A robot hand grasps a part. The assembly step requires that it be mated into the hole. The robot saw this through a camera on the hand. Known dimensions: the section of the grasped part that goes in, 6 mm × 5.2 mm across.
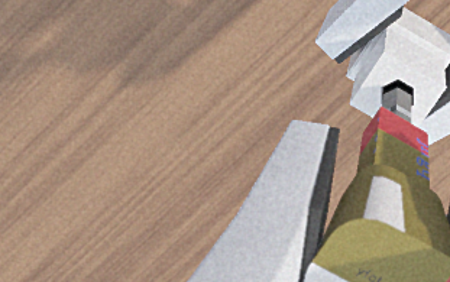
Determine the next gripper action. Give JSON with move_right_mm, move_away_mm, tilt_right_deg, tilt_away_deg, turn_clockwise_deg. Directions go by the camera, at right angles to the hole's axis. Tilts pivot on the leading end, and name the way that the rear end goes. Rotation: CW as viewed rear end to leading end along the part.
{"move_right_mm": 0.0, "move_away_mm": 0.0, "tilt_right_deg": 0, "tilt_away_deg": 0, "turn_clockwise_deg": 0}
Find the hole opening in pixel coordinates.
[397, 96]
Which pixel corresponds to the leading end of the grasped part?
[397, 100]
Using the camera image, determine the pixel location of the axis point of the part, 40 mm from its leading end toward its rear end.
[386, 269]
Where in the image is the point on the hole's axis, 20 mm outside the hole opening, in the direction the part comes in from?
[393, 160]
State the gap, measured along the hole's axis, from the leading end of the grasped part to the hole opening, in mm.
1.6 mm
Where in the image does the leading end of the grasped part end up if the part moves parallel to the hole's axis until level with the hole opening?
[397, 96]
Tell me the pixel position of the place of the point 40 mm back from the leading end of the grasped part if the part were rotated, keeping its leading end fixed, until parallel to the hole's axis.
[386, 269]
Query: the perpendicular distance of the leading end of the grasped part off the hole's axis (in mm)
0.0 mm
